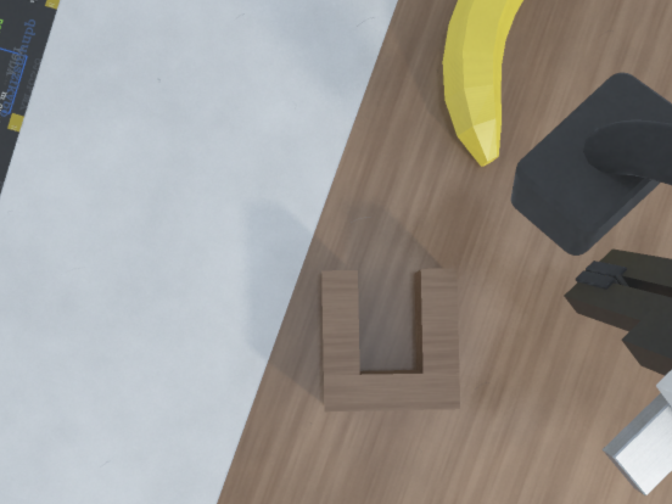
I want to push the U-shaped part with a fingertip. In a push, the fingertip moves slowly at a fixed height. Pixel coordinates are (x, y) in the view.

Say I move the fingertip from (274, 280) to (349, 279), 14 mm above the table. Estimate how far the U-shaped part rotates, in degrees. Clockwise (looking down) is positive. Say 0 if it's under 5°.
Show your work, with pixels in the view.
In the view, it goes mostly right.
The center of mass is at (388, 348).
The push's line passes above the center of mass.
Pushing right, above the center of mass, turns it clockwise.
Answer: 25
